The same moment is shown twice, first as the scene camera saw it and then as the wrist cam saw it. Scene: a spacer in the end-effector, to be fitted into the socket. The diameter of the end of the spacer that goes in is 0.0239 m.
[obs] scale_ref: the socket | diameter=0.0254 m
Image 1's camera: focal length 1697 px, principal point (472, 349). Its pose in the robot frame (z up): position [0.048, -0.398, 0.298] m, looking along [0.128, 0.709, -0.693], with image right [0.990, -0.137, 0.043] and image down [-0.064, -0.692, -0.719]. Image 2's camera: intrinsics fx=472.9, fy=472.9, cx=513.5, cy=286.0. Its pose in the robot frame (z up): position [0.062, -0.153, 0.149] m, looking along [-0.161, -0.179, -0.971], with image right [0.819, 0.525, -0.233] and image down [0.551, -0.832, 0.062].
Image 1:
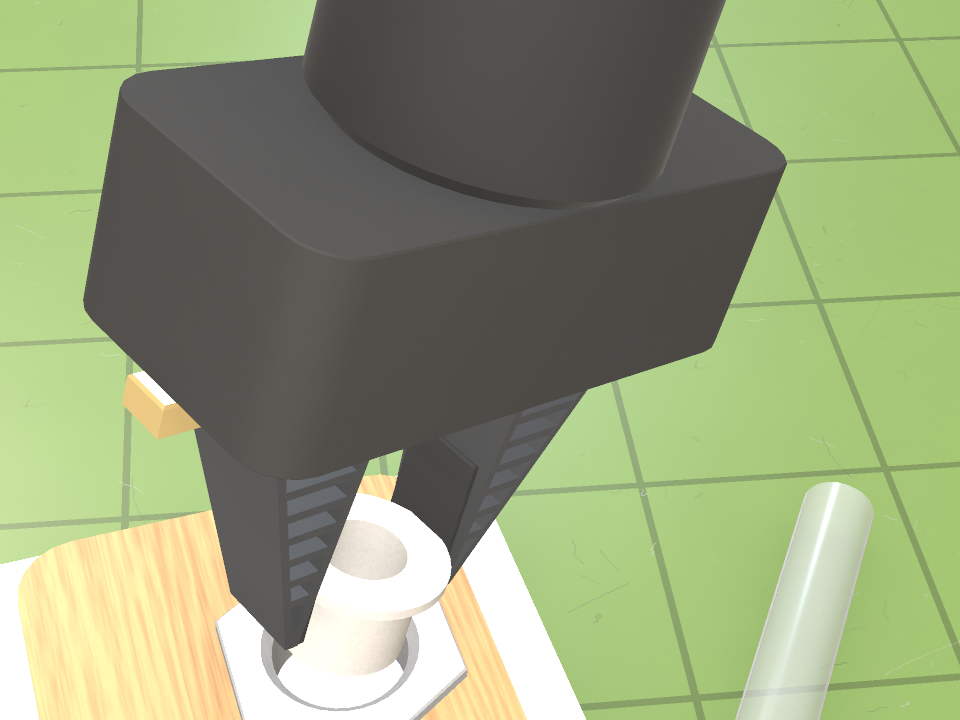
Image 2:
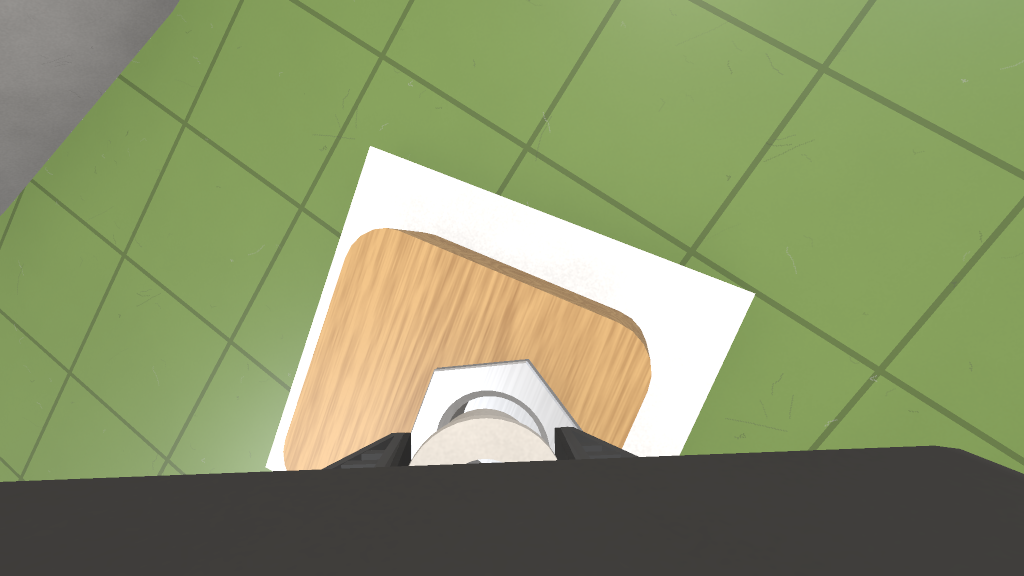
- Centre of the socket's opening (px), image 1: (340, 644)
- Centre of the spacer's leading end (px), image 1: (339, 629)
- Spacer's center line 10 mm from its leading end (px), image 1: (351, 588)
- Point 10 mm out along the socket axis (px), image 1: (339, 611)
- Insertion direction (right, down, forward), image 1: [-0.04, 0.72, 0.69]
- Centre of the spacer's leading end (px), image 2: (483, 458)
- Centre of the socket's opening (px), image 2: (491, 449)
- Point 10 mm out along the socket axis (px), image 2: (478, 467)
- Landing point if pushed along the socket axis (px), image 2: (489, 450)
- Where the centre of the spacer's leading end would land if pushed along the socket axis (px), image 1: (339, 645)
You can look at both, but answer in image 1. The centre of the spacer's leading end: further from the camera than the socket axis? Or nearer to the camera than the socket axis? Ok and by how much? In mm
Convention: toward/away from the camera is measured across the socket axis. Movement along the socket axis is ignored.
0 mm
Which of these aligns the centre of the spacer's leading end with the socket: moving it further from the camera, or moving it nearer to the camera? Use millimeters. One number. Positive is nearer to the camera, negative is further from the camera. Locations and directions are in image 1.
0
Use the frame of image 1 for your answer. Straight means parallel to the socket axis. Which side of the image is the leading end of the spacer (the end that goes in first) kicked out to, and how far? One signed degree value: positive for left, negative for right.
14°
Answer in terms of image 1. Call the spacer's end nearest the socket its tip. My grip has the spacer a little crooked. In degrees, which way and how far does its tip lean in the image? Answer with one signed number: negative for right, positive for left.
14°
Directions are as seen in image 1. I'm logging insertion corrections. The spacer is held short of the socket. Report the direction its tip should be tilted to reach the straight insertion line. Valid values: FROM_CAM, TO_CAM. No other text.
FROM_CAM
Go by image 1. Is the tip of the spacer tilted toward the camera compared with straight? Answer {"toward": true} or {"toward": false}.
{"toward": true}
